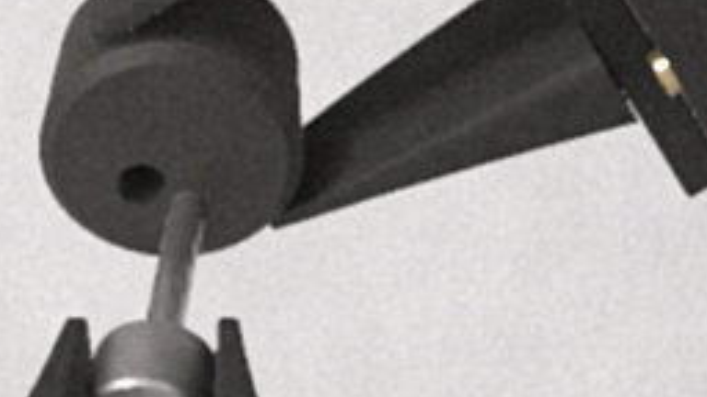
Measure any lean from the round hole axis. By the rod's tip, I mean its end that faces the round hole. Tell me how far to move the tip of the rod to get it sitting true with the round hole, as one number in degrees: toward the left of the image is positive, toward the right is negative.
4°
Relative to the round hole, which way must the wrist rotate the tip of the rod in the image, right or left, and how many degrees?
Left, 4 degrees
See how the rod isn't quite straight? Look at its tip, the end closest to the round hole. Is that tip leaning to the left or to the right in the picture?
Right
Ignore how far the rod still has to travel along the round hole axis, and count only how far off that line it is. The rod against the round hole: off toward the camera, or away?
away
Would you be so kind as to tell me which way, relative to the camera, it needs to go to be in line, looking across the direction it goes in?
Toward the camera
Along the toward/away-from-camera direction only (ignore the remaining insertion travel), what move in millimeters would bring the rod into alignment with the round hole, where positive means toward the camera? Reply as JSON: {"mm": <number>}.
{"mm": 1.8}
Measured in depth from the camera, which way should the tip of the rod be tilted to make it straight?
Toward the camera
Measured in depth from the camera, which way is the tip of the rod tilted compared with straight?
Away from the camera
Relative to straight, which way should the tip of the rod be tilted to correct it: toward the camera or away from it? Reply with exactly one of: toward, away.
toward
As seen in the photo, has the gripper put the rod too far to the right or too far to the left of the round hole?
It has put it too far to the right.
